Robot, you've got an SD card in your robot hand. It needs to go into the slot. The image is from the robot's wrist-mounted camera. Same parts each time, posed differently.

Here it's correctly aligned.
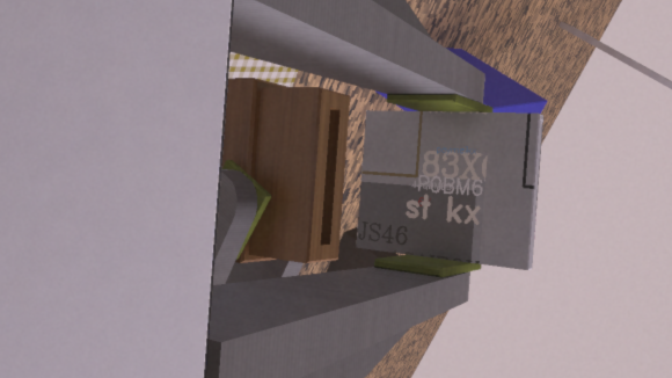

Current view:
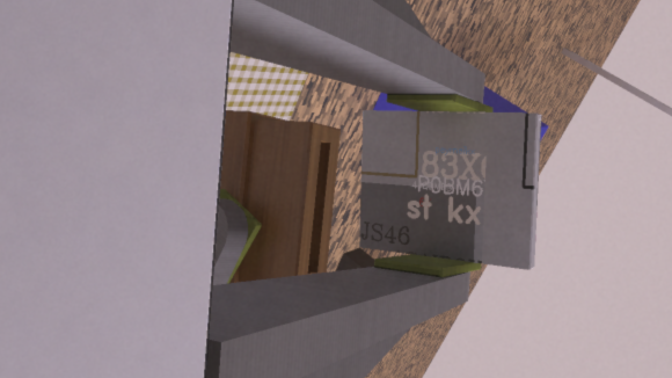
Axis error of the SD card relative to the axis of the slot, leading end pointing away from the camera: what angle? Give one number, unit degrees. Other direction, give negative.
0

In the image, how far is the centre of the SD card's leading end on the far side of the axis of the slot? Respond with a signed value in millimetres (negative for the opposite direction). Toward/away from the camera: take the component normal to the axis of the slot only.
-2.6

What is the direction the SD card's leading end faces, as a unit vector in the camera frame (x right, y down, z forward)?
[-0.90, -0.07, 0.44]

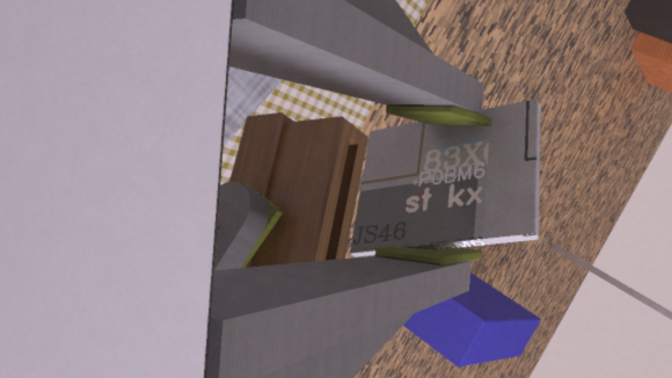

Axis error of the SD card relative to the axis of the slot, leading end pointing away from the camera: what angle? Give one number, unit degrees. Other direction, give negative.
-3

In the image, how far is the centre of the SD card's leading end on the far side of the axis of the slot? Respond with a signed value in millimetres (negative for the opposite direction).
-4.3

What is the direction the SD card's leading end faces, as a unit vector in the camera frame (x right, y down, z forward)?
[-0.91, 0.13, 0.39]

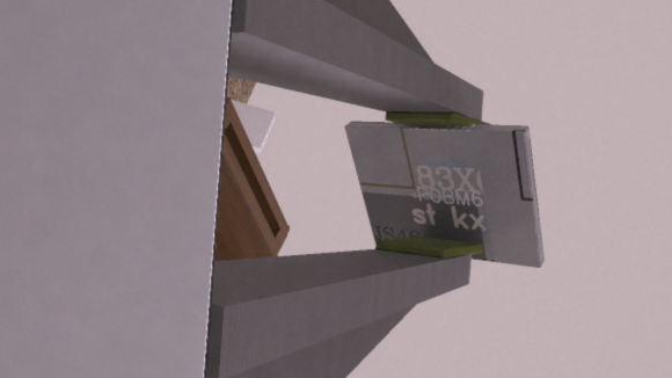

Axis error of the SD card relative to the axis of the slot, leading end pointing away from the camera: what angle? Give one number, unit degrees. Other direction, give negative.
14

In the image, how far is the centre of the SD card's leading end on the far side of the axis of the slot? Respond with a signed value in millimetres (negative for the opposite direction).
1.3

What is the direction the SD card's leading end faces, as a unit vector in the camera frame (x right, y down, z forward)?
[-0.90, -0.07, 0.44]

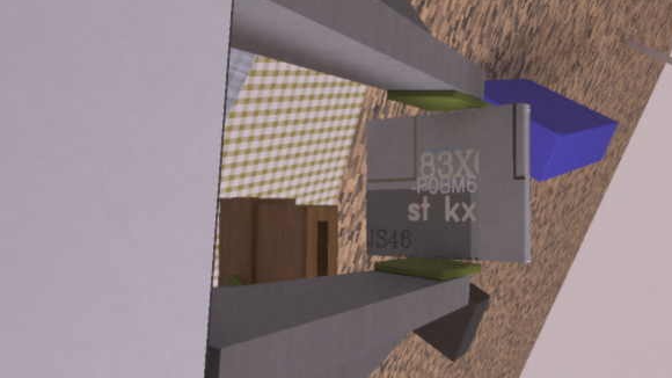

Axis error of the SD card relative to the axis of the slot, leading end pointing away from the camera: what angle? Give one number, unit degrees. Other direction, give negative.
1

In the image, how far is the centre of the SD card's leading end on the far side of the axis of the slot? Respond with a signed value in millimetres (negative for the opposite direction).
-1.9

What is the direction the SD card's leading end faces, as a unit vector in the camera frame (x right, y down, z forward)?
[-0.83, 0.03, 0.56]
